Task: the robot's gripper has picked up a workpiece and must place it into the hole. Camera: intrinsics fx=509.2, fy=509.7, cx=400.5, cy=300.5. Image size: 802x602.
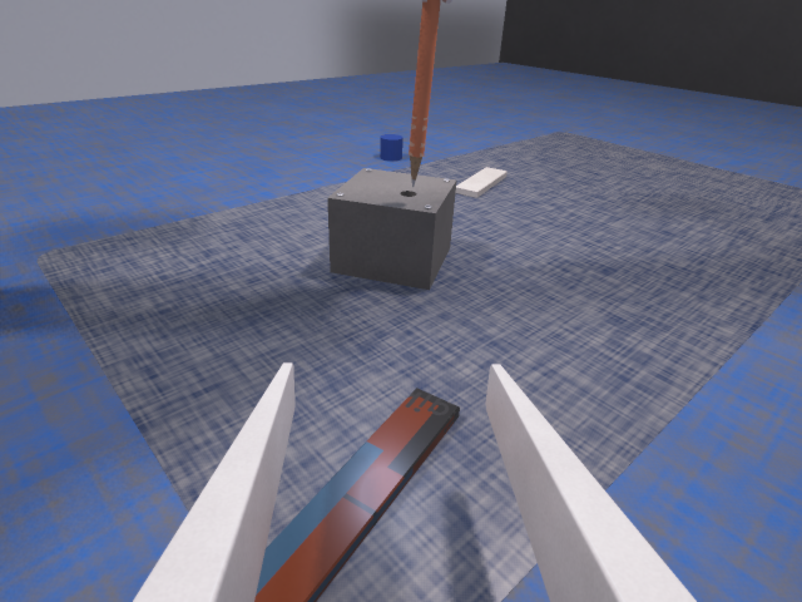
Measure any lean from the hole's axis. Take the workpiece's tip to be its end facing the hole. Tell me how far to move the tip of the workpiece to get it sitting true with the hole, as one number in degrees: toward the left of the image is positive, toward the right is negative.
-3°

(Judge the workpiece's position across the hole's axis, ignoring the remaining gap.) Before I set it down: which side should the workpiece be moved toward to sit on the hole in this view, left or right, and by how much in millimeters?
Left, 2.3 millimeters

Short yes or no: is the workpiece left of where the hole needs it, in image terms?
No

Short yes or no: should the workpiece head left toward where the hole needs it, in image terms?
Yes

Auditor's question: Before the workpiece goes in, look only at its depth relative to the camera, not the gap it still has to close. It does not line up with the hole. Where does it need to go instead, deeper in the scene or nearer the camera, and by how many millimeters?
Deeper in the scene, 15.2 mm

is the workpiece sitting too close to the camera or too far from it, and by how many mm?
too close to the camera, 15.2 mm

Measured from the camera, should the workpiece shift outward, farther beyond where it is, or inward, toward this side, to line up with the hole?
Outward
